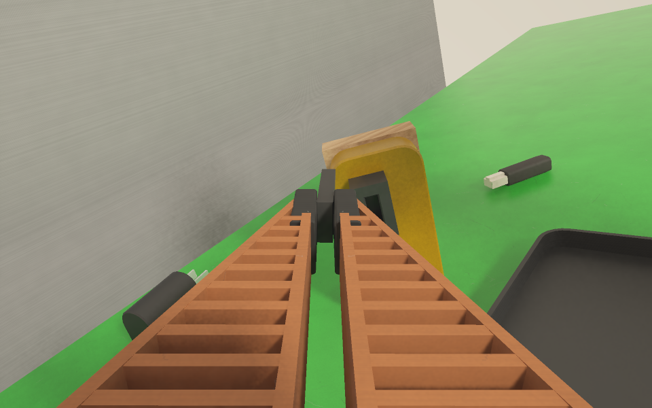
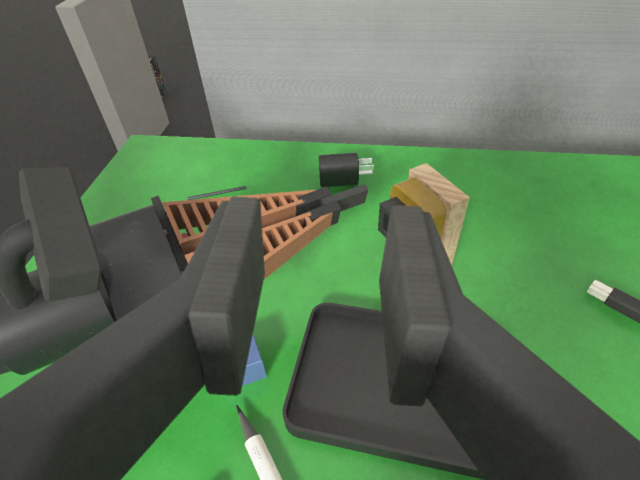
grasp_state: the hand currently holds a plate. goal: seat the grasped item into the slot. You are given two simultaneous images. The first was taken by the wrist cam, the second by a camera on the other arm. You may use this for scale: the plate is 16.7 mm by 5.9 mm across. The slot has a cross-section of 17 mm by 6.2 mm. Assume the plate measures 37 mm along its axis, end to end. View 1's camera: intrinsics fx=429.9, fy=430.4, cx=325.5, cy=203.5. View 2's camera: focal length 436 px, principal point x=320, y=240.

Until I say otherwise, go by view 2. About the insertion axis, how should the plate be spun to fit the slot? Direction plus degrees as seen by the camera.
CCW 15°

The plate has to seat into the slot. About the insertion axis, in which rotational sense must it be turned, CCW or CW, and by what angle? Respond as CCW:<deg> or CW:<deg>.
CCW:15

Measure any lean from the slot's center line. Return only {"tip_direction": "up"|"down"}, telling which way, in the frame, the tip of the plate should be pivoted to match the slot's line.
{"tip_direction": "up"}

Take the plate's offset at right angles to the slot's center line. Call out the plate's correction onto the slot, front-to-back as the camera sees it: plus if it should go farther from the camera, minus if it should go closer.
+4 mm

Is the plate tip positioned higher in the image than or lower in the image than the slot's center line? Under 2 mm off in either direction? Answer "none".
higher

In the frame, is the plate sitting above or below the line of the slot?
Above

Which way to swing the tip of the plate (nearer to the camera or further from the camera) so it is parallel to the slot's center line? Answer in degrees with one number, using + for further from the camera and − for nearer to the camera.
+2
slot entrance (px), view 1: x=375, y=213
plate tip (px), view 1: x=328, y=186
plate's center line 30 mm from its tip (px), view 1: x=325, y=214
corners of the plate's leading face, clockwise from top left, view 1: x=321, y=168, x=335, y=168, x=335, y=204, x=322, y=203
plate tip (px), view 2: x=365, y=193
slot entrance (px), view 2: x=385, y=223
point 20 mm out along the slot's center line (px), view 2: x=363, y=232
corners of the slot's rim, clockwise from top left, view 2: x=383, y=213, x=388, y=217, x=386, y=233, x=382, y=228
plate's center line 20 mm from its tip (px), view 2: x=342, y=201
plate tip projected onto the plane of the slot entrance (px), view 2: x=374, y=190
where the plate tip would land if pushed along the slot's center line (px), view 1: x=328, y=180
